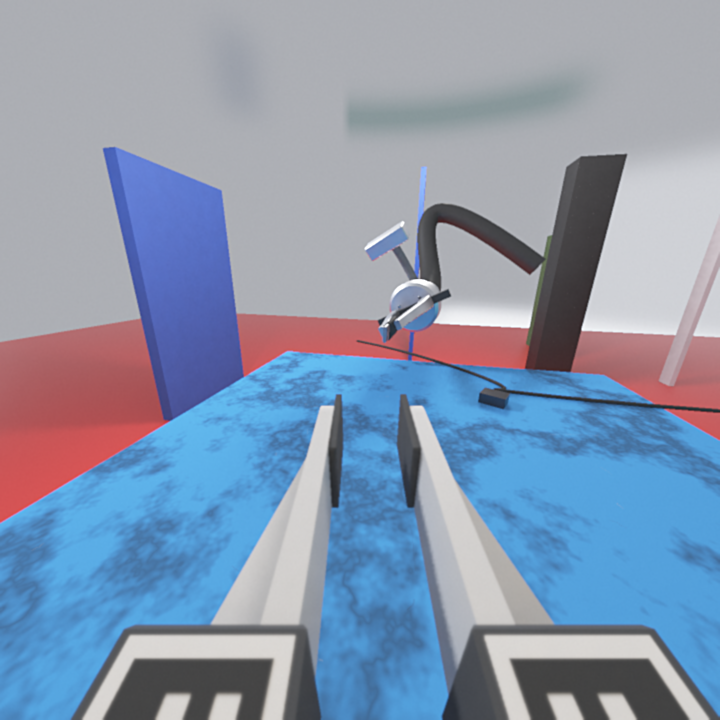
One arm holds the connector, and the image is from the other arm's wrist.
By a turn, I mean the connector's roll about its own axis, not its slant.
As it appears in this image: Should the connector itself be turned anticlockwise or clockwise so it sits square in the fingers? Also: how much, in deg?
28° anticlockwise
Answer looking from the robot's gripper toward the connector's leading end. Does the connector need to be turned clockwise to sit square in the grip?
Yes
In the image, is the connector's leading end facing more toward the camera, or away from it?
Toward
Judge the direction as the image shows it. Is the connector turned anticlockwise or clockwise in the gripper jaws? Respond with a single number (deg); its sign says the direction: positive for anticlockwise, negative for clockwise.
-28
